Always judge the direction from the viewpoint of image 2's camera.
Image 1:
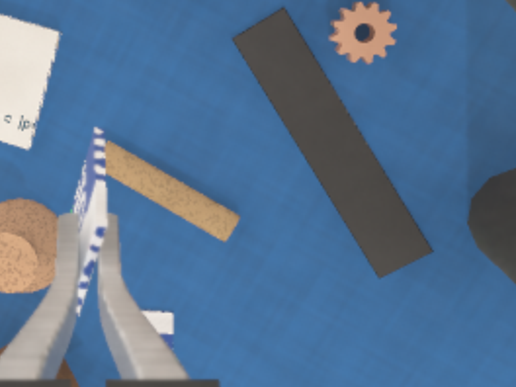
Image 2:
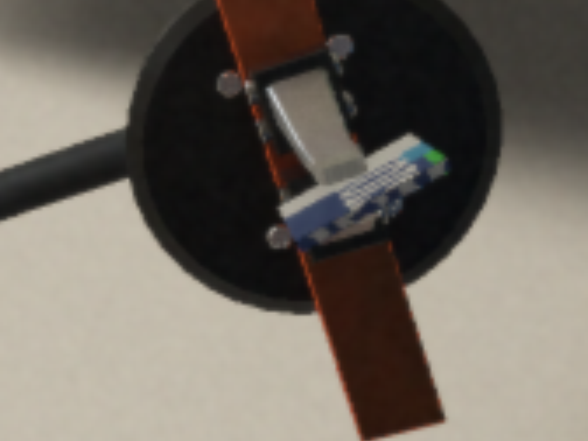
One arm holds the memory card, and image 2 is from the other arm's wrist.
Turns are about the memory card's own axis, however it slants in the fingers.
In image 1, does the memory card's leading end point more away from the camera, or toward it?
away

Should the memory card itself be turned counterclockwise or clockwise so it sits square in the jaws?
clockwise

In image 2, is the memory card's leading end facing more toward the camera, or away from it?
toward
